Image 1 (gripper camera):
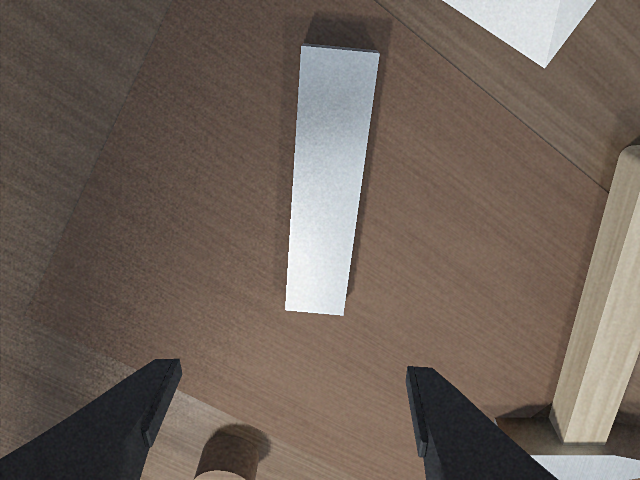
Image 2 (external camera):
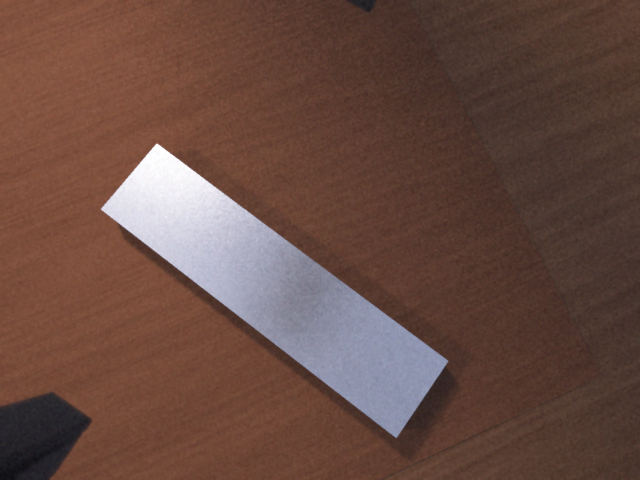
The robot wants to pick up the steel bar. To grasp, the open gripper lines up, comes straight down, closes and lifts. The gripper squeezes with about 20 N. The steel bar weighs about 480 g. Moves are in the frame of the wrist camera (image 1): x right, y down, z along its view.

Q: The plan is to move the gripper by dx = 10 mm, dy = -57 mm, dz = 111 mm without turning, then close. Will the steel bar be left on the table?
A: No.

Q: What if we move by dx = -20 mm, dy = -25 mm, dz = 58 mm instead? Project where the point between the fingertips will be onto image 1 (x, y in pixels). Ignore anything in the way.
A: [250, 263]

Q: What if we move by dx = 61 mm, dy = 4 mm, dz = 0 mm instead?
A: [527, 383]

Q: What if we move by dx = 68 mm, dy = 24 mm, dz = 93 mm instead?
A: [449, 363]

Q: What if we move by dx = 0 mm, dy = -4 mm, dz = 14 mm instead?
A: [295, 341]

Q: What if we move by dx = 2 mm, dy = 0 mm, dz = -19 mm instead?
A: [297, 395]

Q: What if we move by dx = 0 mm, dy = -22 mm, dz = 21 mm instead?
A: [297, 278]

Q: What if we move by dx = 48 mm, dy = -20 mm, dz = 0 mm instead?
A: [474, 292]
